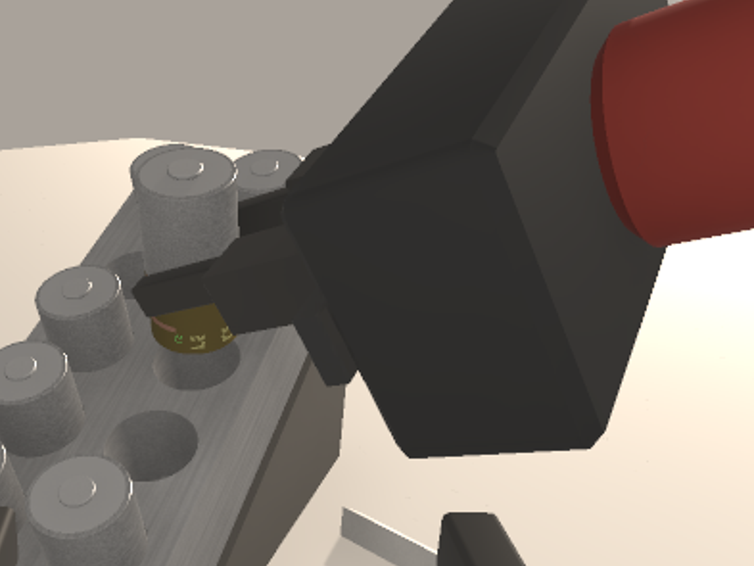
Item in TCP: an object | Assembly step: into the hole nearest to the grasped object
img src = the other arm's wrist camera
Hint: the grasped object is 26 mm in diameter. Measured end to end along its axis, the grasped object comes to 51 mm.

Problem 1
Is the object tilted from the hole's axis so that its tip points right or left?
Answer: left

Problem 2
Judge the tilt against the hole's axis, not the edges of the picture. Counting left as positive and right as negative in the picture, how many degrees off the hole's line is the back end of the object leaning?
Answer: -5°

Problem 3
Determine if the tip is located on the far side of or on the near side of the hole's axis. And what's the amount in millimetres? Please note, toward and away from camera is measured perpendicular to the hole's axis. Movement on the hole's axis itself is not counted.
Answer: 1.2 mm to the far side

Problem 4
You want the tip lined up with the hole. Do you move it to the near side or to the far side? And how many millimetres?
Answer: 1.2 mm to the near side

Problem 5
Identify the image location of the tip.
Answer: (196, 326)

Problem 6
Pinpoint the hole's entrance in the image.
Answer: (196, 359)

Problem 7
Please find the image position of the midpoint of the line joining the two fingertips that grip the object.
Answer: (175, 263)

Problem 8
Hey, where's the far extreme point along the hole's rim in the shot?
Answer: (191, 331)

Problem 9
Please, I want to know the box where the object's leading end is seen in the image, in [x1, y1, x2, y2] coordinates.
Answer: [151, 299, 240, 355]

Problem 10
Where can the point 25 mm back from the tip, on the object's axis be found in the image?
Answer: (190, 254)

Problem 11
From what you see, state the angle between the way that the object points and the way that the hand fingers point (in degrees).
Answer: 61

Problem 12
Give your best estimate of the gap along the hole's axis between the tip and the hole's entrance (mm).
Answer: 11.8

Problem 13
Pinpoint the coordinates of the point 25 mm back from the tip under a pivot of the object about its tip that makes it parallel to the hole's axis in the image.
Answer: (183, 256)

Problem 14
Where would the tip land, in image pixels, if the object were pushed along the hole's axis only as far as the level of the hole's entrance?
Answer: (201, 355)
